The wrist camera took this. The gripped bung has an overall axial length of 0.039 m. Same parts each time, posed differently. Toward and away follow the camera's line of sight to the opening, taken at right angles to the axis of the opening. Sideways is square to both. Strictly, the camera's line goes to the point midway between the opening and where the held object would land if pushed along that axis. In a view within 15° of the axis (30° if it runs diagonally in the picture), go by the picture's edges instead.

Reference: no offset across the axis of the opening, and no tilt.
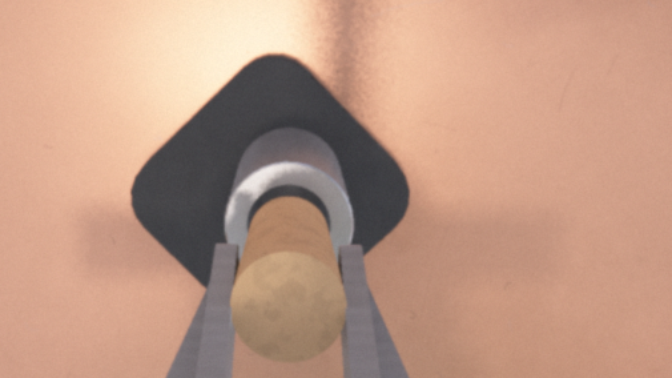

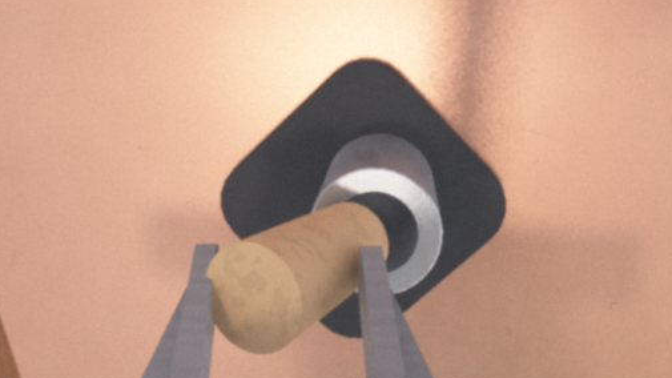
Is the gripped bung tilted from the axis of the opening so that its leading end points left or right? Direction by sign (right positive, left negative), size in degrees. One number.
21
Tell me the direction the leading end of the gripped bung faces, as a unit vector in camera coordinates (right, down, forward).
[0.50, -0.11, 0.86]
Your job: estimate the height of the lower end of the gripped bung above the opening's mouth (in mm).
5.9 mm

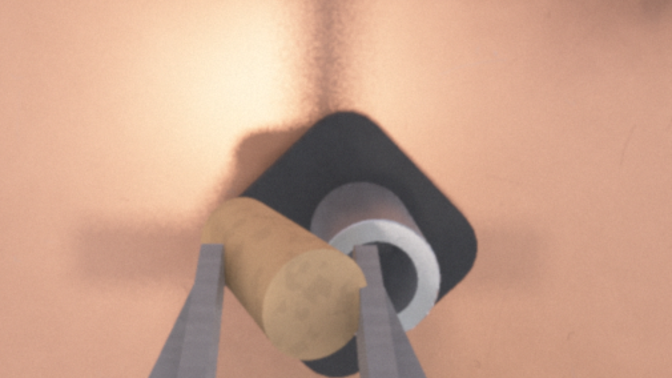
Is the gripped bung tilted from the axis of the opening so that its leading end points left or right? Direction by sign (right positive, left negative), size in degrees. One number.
-22
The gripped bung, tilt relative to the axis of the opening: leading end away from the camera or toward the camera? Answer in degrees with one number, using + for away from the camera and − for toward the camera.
-5
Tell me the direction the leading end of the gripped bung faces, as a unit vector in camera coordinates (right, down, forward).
[-0.36, -0.15, 0.92]
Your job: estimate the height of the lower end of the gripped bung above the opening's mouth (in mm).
14.0 mm

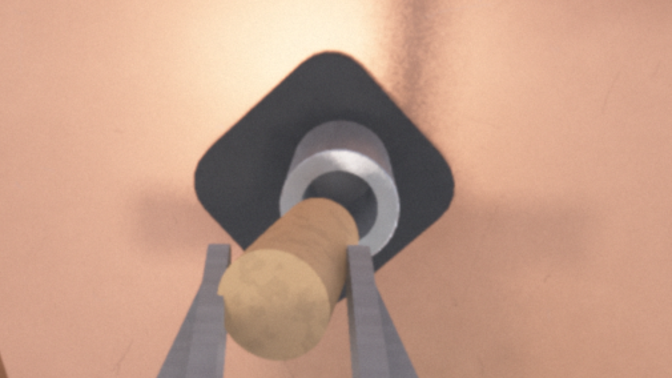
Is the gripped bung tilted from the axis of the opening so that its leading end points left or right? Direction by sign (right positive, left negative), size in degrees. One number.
9
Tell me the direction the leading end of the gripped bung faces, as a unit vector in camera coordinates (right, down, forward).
[0.25, -0.14, 0.96]
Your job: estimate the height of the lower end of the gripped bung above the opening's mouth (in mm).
23.0 mm

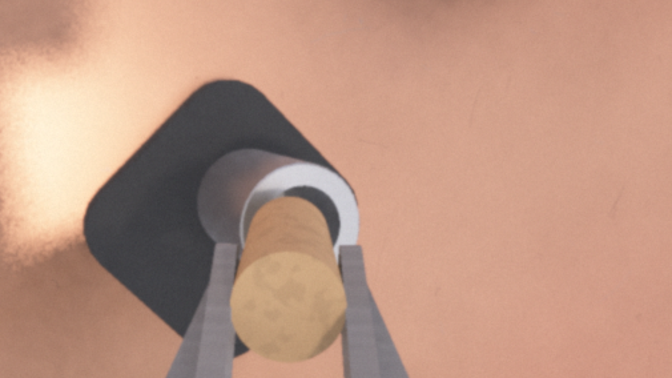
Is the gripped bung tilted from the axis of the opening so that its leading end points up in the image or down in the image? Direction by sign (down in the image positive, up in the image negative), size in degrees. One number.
-15
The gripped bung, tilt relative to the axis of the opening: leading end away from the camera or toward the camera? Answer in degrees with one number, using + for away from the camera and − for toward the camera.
14
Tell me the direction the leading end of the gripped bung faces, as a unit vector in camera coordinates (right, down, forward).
[0.02, -0.16, 0.99]
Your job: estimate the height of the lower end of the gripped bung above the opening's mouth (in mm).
7.7 mm

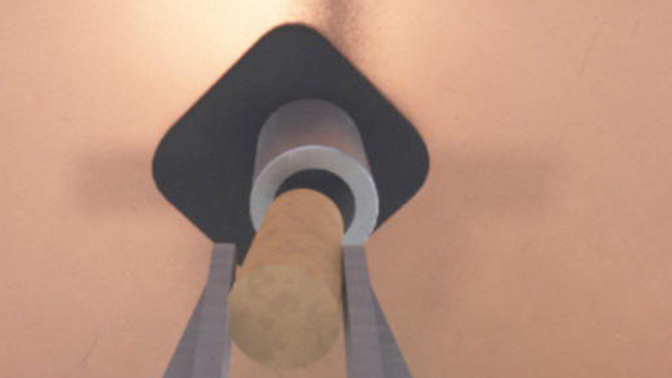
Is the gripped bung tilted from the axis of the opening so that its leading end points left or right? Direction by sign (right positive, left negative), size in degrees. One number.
6
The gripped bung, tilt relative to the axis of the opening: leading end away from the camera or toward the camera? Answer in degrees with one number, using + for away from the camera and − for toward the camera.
1
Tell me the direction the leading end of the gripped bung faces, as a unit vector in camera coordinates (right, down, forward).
[0.13, -0.25, 0.96]
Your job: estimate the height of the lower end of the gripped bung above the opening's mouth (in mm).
8.7 mm

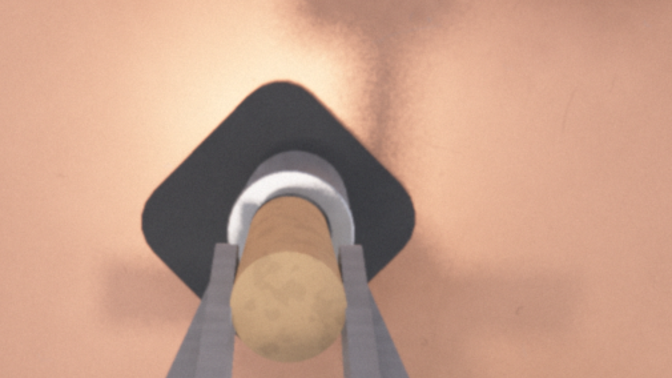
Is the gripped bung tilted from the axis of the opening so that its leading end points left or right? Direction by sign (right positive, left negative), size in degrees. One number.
-2
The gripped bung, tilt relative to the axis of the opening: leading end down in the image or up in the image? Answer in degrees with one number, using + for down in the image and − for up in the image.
-6
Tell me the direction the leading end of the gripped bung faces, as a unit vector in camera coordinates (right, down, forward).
[0.02, -0.16, 0.99]
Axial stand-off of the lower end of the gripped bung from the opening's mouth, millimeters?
Can't tell exactly when looking along the axis: probably 0 to 19 mm. A side view would help.
